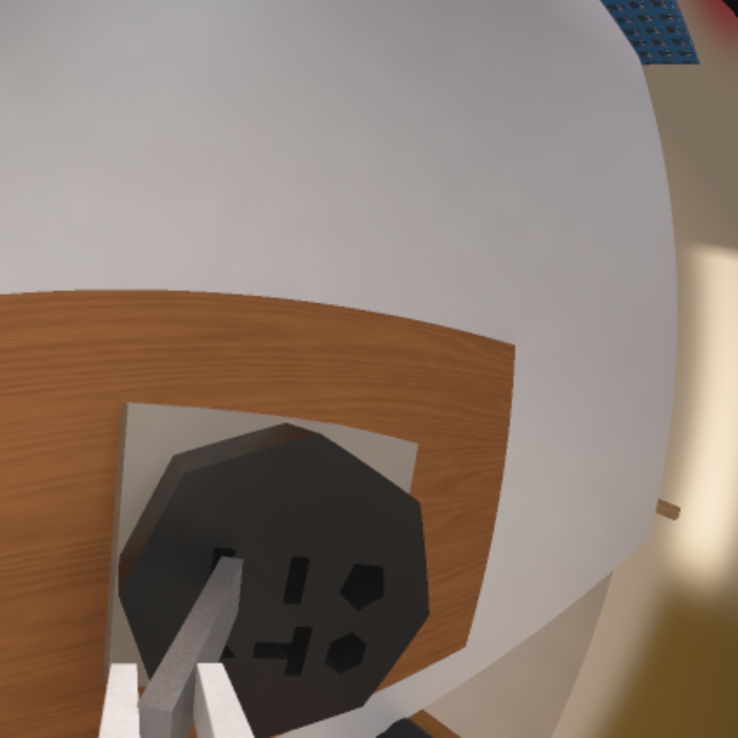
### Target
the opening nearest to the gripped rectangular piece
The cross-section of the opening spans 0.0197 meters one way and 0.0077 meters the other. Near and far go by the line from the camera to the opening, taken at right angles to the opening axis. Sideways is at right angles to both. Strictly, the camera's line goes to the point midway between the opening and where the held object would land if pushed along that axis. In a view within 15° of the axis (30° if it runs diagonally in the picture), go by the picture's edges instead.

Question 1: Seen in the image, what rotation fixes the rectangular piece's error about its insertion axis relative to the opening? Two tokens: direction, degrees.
clockwise 4

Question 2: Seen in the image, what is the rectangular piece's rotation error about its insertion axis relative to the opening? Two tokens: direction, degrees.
anticlockwise 4

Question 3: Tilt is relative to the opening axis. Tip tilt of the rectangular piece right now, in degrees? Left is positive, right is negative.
-19°

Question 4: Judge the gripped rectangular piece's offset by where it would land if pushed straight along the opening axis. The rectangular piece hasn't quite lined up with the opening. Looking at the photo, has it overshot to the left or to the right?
It has overshot to the right.

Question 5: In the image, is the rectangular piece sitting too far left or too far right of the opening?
Right
